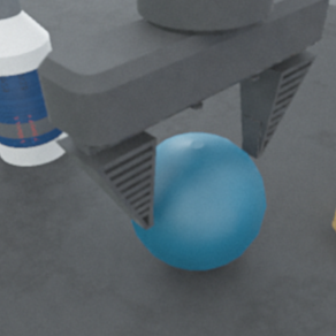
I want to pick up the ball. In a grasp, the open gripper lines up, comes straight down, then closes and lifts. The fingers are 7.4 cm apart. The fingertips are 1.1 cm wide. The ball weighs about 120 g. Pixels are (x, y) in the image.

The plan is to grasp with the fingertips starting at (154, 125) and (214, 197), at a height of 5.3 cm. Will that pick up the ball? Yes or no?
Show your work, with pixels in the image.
Way in: a finger hits the ball at (215, 175).
Answer: No
